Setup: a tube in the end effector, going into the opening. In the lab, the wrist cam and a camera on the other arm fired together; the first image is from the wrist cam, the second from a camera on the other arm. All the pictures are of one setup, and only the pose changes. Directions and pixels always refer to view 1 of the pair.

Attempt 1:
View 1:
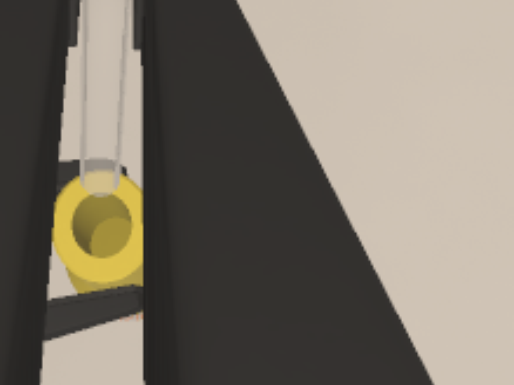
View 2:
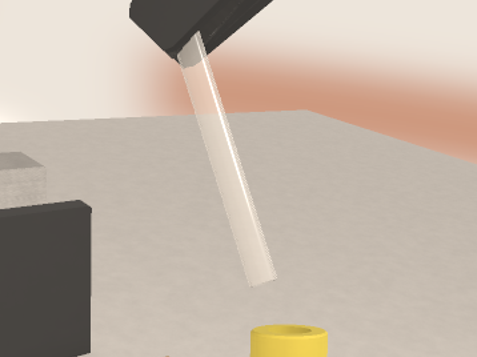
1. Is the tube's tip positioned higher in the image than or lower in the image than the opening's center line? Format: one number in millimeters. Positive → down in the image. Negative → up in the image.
-5
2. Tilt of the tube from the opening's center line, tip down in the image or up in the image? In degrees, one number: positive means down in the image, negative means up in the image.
19.8
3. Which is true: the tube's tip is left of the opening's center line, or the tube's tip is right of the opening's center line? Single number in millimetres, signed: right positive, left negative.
0
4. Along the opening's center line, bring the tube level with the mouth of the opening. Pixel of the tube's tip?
(104, 185)

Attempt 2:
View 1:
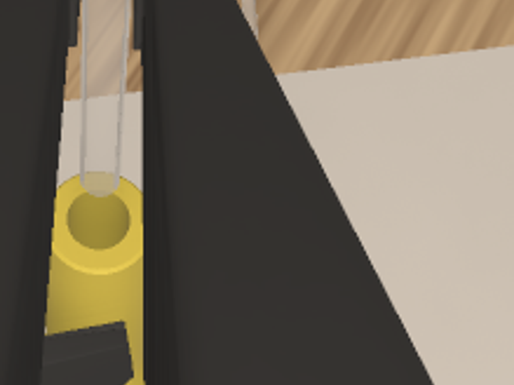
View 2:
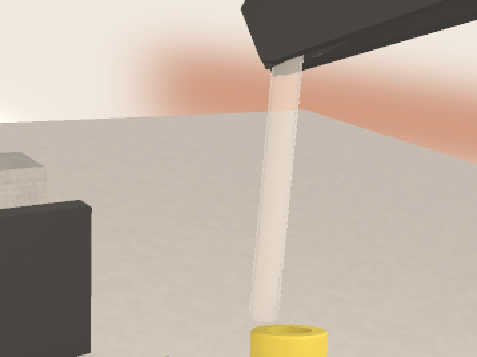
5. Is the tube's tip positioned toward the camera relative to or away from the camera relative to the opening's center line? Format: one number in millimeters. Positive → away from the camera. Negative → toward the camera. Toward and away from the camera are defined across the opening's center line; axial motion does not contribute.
4
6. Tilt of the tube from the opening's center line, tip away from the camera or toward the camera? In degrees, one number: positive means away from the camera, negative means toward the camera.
4.4
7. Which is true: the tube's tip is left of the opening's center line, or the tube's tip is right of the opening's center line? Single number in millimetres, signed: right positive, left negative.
0
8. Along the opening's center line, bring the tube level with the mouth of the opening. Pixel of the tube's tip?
(99, 184)
